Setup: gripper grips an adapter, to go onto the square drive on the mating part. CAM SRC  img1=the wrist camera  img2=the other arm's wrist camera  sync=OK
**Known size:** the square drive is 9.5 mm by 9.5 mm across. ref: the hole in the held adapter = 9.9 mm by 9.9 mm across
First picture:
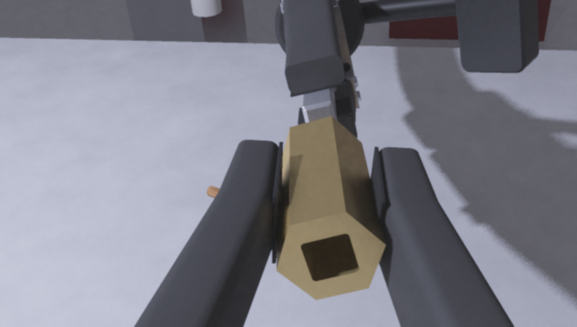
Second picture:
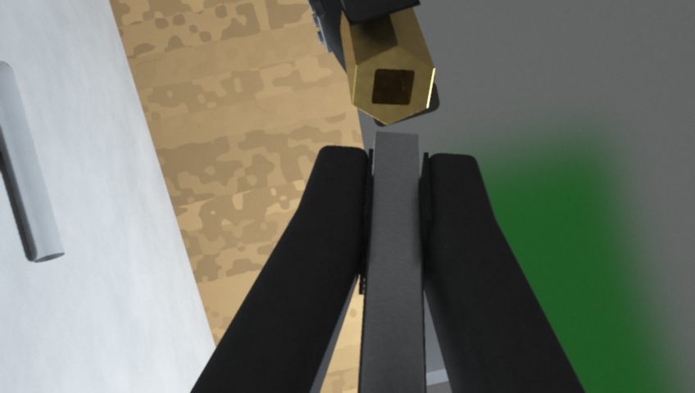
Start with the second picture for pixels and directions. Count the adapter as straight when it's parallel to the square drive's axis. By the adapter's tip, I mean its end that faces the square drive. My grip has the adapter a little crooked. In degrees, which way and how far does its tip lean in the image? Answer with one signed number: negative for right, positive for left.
-7.9°
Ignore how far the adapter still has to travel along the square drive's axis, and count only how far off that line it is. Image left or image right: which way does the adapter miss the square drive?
Image left
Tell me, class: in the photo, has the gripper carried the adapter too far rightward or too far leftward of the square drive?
It has carried it too far leftward.
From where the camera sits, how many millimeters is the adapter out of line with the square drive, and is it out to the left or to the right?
0.9 mm, to the left
